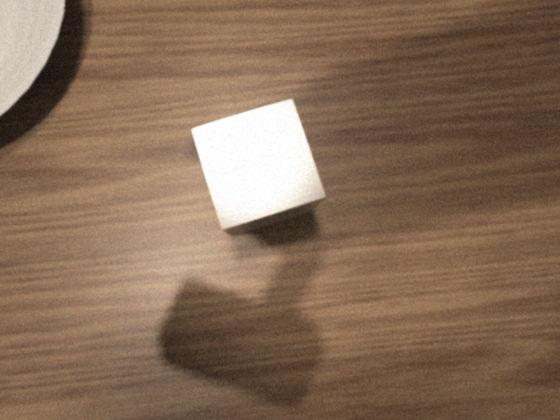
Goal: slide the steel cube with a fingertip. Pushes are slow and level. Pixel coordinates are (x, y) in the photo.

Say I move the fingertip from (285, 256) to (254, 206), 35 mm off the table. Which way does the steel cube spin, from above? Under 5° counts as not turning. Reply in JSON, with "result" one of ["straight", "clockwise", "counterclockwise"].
{"result": "clockwise"}
